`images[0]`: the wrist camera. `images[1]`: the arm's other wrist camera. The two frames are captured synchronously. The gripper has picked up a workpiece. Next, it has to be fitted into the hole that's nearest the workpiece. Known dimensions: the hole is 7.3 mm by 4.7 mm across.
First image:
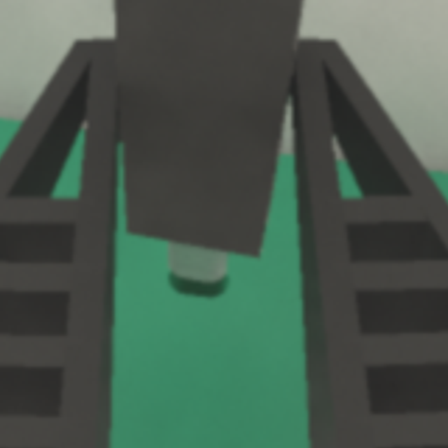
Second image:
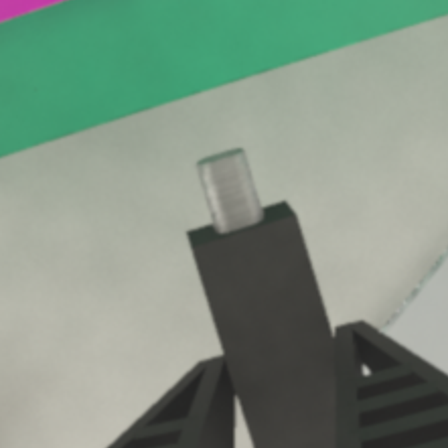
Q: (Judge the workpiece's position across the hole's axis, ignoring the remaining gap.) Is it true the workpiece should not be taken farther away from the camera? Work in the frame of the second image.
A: No
